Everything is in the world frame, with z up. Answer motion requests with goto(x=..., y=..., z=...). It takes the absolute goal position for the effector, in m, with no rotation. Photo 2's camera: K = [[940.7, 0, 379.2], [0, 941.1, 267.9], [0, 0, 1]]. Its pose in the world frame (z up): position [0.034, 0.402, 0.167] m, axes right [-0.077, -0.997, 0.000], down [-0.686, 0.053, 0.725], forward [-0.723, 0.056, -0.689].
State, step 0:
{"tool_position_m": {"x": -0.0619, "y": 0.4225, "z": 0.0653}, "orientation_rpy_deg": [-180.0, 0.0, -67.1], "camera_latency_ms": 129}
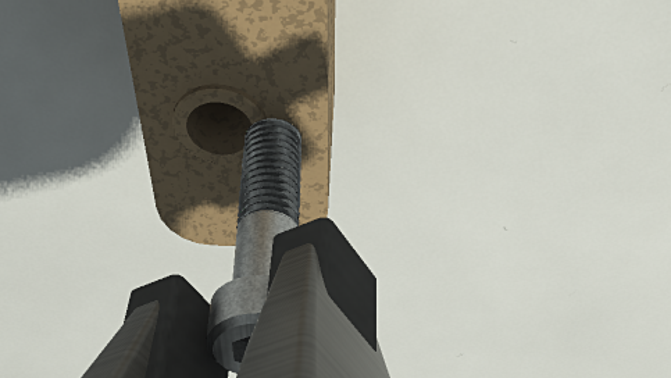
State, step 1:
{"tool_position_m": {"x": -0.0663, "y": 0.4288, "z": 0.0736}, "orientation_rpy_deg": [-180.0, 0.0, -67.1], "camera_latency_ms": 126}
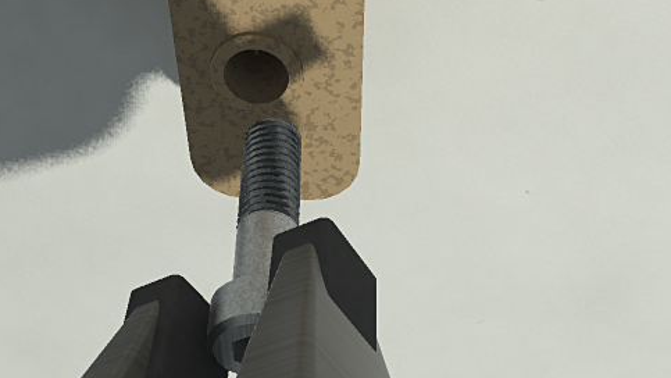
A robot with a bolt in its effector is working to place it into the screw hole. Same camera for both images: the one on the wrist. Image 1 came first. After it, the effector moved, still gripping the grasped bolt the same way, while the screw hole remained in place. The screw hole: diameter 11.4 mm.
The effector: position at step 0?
{"x": -0.0619, "y": 0.4225, "z": 0.0653}
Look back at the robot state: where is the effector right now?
{"x": -0.0663, "y": 0.4288, "z": 0.0736}
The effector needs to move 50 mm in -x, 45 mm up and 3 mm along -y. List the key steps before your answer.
Now at {"x": -0.0663, "y": 0.4288, "z": 0.0736}
Move by {"x": -0.0500, "y": -0.0030, "z": 0.0450}
x: -0.0663 - 0.0500 = -0.1163
y: 0.4288 - 0.0030 = 0.4258
z: 0.0736 + 0.0450 = 0.1186
=> goto(x=-0.1163, y=0.4258, z=0.1186)
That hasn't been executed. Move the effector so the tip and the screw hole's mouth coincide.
goto(x=-0.0597, y=0.4315, z=0.0648)
